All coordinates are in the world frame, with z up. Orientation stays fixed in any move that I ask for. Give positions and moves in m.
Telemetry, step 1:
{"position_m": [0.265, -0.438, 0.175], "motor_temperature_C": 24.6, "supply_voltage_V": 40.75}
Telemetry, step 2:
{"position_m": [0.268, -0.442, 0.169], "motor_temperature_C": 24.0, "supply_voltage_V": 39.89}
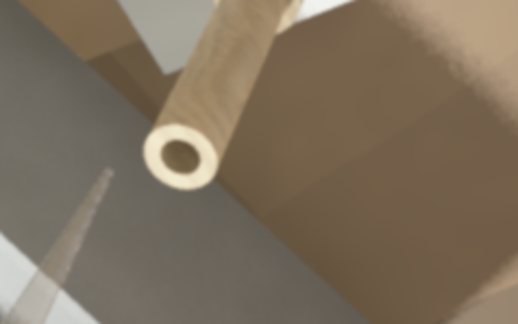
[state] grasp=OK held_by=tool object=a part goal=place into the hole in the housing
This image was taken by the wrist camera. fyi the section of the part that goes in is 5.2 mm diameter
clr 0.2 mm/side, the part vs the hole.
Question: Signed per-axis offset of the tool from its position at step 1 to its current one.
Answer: [0.003, -0.004, -0.006]

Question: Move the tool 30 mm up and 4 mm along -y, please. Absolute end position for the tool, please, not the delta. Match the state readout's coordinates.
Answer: [0.268, -0.446, 0.199]

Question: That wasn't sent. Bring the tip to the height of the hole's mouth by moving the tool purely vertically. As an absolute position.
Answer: [0.268, -0.442, 0.154]
